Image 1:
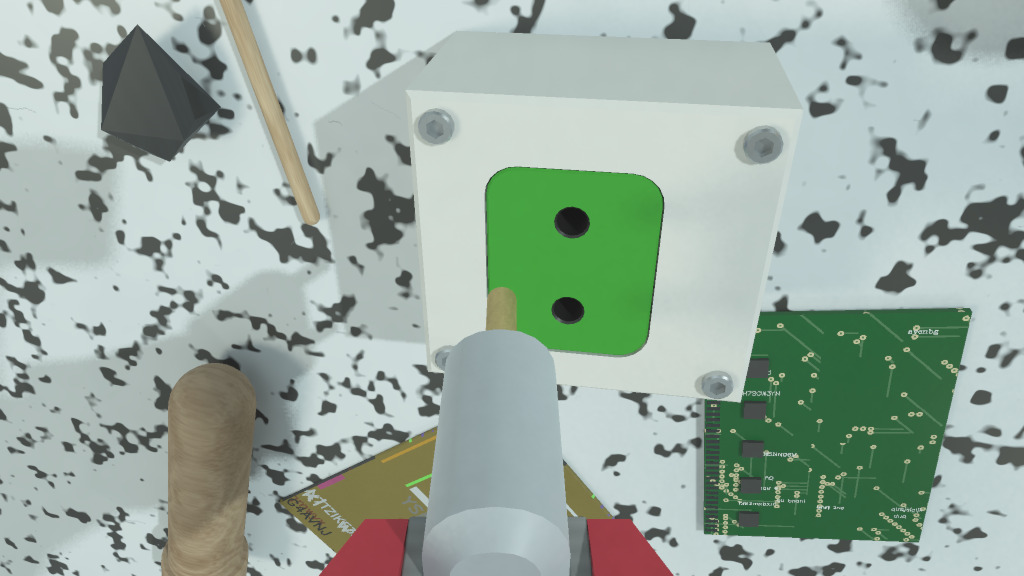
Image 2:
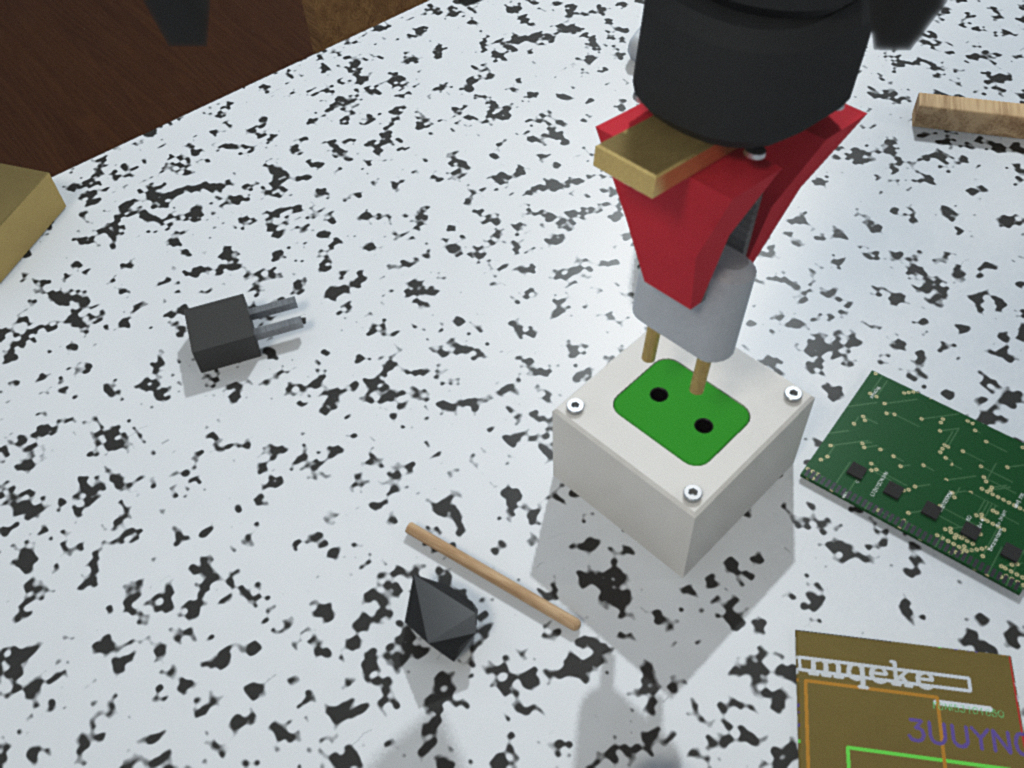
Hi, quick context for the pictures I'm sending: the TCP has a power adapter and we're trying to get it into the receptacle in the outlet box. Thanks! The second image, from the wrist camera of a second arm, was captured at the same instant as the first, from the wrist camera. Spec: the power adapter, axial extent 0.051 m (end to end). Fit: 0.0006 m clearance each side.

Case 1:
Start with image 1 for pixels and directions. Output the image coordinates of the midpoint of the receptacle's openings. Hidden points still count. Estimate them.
(569, 268)
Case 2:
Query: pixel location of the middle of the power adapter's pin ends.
(502, 348)
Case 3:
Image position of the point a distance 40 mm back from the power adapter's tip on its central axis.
(498, 560)
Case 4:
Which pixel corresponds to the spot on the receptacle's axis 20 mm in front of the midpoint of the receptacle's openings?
(558, 331)
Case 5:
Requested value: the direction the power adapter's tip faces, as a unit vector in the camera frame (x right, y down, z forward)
[0.00, -0.52, 0.85]
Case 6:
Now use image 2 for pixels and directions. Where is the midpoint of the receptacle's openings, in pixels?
(681, 409)
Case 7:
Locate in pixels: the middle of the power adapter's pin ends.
(671, 375)
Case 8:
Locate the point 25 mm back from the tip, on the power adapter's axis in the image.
(685, 313)
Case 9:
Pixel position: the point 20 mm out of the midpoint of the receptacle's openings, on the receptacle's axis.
(687, 372)
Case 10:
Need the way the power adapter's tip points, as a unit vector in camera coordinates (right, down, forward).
[-0.05, 0.71, 0.70]
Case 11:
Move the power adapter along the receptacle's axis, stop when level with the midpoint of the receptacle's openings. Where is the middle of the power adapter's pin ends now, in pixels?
(664, 424)
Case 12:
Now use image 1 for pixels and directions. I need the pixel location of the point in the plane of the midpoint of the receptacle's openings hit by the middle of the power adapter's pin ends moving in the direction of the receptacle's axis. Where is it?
(525, 264)
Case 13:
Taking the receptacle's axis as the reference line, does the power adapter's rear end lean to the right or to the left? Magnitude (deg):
right, 9°
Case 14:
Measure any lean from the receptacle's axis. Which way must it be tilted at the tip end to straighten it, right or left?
right
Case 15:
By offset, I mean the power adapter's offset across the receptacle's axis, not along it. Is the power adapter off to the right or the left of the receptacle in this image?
The left
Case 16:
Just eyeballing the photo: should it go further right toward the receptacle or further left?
It should go further right.
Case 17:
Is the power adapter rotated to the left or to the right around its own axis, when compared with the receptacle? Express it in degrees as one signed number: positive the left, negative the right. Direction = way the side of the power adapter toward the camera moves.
0
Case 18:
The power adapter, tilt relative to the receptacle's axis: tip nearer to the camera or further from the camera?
further
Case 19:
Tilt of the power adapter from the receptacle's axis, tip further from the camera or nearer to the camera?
further
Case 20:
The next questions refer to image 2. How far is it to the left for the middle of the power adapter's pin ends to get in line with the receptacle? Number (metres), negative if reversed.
-0.0046
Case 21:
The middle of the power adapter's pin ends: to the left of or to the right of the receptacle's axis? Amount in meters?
left, 0.0046 m
